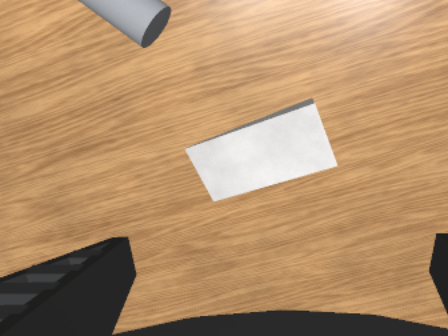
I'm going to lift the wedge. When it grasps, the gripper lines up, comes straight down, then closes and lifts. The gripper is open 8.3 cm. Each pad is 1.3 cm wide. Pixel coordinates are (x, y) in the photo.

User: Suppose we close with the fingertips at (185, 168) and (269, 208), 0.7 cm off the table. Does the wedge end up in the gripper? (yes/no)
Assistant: no
